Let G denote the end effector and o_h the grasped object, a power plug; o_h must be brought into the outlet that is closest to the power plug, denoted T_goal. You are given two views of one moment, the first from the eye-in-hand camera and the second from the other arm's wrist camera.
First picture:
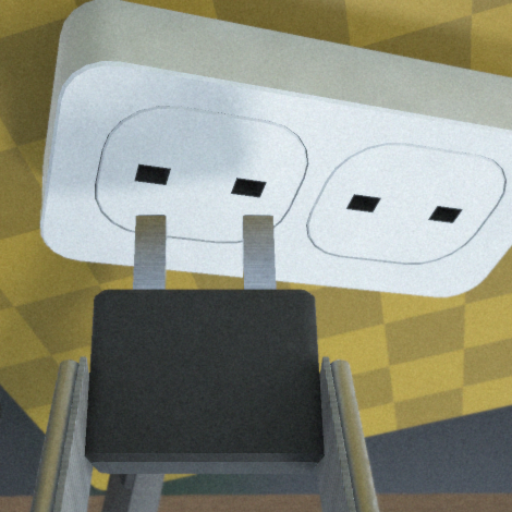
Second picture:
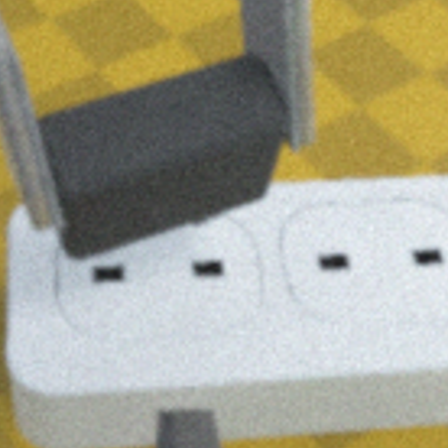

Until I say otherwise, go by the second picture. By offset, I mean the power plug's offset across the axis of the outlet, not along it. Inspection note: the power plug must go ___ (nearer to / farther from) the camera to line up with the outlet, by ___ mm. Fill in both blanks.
Nearer to, 1 mm

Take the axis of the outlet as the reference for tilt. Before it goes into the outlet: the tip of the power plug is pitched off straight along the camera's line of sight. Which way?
Away from the lens

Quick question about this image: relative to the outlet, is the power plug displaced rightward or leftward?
It's displaced leftward.

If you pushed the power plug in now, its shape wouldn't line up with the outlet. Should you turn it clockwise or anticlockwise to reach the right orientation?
Turn it clockwise.

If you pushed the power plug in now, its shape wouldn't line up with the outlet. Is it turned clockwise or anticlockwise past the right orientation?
It's turned anticlockwise past it.
